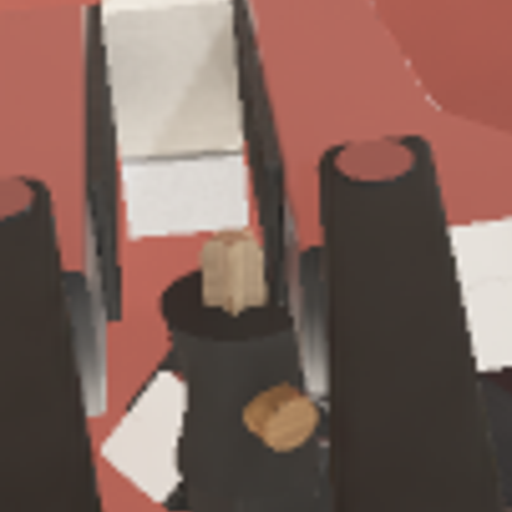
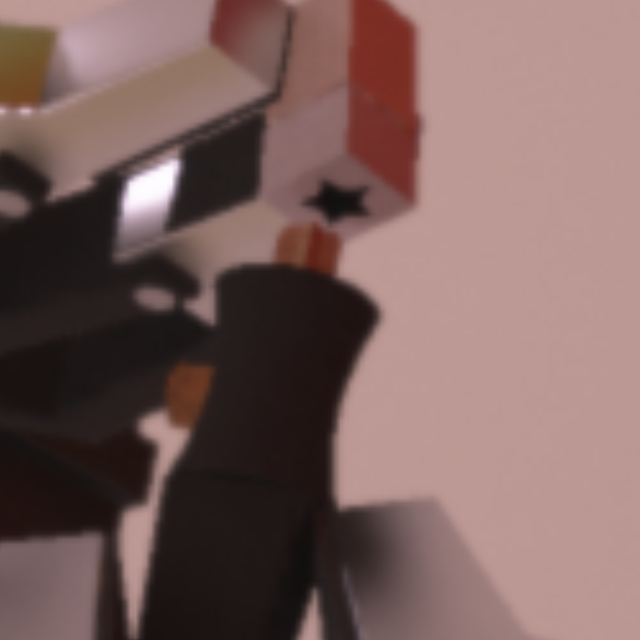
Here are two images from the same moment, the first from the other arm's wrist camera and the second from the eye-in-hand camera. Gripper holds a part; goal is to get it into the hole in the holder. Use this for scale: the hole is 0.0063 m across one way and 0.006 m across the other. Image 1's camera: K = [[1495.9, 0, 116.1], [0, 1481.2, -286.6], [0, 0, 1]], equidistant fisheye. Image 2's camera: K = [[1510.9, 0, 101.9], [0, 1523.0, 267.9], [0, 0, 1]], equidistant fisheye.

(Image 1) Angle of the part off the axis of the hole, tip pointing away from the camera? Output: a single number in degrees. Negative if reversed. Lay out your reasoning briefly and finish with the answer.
Tip at (231, 236)
20 mm back along its center line: (244, 414)
If it were straight, that would be at (243, 386)
The difference has a component of 31.2 px toward the camera
At about 7.28 px/mm, that's 31.2 / 7.28 = 4.3 mm
Its back end leans asin(4.3 / 20) = 12° that way, so its tip points away from the camera
So: 12
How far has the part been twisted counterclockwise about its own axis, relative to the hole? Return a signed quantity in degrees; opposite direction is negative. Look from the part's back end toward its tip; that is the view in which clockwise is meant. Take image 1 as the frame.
-28
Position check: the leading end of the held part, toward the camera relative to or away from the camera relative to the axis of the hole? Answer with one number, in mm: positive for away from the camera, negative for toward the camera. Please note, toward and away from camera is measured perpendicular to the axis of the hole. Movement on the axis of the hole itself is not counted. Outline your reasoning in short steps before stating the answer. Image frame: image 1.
Image 1: tip at (231, 236), hole at (186, 195)
Image 2: tip at (312, 232), hole at (338, 202)
Let g be the gap along the axis, d the offset away from image 1's camera, and s the offset to the right in image 1
s ≈ 3.6 mm
In image 1 it looks 4.2 mm out along the axis: 0.78 g - 0.63 d + 0.01 s = 4.2
In image 2 it looks -2.1 mm across the axis (right is positive): 0.74 d - 0.67 s = -2.1
Solving: g = 5.7 mm, d = 0.4 mm
So: 0.4
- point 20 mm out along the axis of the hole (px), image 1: (202, 353)
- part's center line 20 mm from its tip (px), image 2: (263, 445)
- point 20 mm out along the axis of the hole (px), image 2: (328, 393)
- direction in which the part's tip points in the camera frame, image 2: [0.26, -0.88, 0.41]
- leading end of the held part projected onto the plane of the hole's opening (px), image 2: (315, 181)
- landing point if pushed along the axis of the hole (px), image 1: (227, 188)
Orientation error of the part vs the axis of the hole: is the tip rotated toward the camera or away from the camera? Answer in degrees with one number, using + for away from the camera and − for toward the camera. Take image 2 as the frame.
-9
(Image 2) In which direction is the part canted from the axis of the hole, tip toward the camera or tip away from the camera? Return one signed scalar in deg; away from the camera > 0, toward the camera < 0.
-9
